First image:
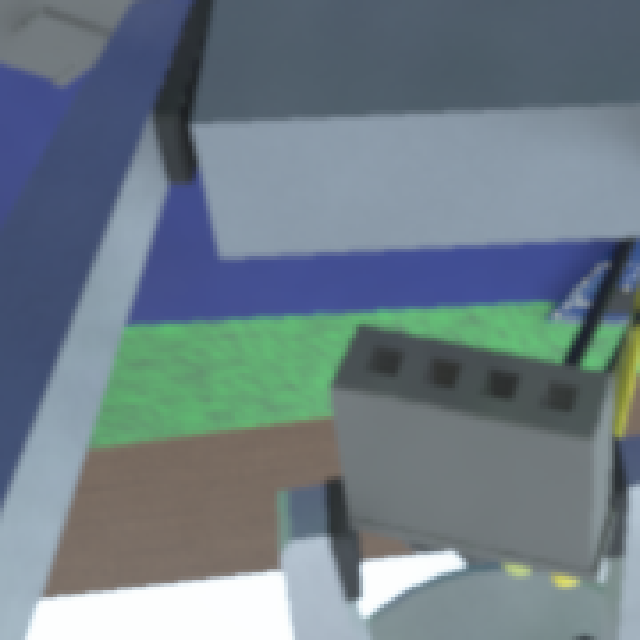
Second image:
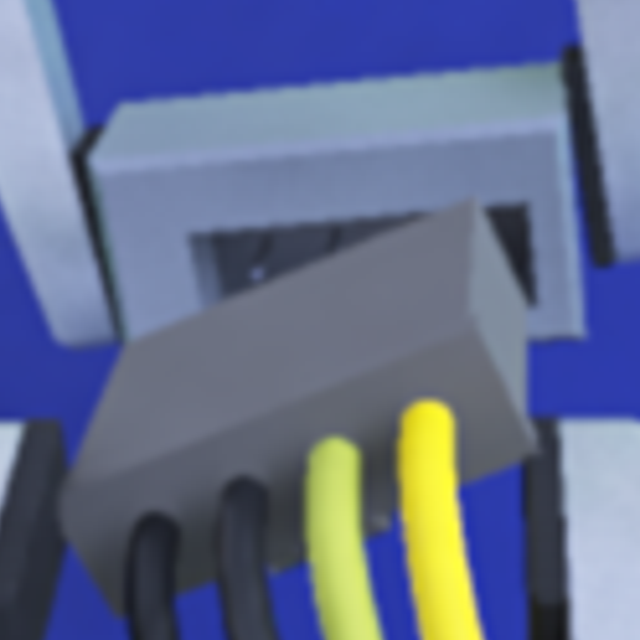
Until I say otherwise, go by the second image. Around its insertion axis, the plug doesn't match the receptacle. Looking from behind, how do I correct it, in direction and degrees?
Clockwise by 18.2°

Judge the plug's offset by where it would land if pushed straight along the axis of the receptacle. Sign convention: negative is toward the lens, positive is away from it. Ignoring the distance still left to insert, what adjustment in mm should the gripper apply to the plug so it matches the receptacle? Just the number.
5

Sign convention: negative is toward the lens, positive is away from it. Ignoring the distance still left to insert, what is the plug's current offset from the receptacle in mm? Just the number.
-5

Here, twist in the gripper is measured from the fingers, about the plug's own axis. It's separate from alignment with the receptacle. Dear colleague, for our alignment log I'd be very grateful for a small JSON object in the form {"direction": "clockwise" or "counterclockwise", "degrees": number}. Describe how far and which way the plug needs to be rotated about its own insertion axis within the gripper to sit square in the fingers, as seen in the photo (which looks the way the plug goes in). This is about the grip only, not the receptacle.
{"direction": "clockwise", "degrees": 23.7}

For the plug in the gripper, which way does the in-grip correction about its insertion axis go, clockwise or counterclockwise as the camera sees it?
clockwise

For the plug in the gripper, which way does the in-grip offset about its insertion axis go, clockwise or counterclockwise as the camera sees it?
counterclockwise

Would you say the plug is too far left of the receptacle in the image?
Yes
